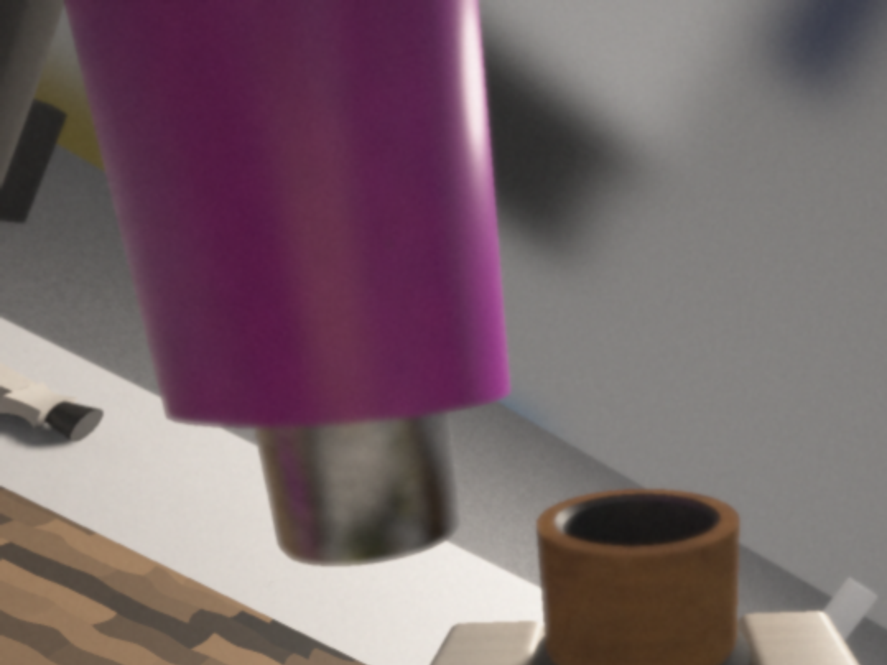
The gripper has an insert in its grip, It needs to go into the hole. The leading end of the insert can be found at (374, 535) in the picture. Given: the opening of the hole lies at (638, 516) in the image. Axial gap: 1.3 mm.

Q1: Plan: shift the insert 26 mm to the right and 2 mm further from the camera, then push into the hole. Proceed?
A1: Yes. It's already straight, so go ahead.
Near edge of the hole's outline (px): (655, 543)
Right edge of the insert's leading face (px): (457, 527)
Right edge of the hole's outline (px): (710, 510)
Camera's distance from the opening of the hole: 7.0 cm
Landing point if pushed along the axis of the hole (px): (376, 547)
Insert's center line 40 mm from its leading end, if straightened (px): (296, 34)
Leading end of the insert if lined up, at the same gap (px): (637, 505)
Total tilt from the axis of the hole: 0°
